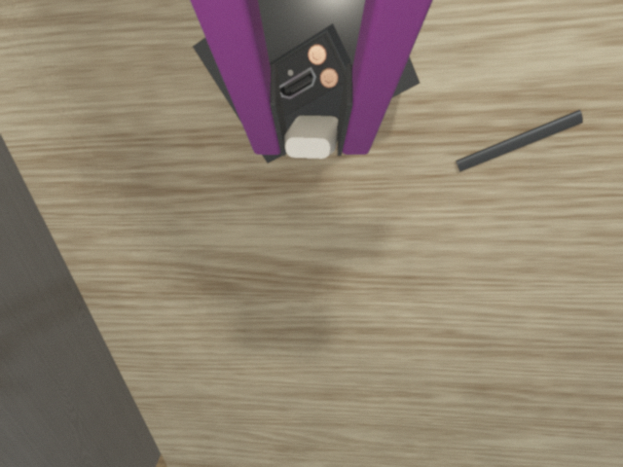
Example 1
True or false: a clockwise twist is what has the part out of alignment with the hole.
True
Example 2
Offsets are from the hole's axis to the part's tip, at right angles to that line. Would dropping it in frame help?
No
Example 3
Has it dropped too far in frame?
Yes
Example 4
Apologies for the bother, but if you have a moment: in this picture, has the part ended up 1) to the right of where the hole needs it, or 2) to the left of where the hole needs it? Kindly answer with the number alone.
1
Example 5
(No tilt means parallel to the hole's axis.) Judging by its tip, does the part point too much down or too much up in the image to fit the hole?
down
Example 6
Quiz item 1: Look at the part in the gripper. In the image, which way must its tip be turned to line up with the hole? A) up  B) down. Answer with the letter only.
A
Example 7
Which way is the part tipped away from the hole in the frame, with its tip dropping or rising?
dropping
